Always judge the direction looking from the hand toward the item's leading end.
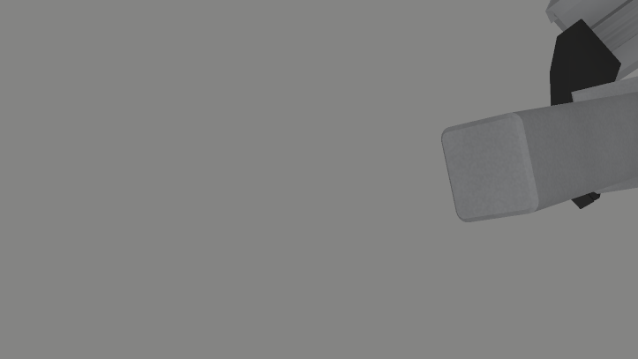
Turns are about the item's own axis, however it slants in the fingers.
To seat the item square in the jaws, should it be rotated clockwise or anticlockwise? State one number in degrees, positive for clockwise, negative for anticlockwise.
18.9
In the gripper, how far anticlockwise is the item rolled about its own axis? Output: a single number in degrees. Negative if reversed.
18.9
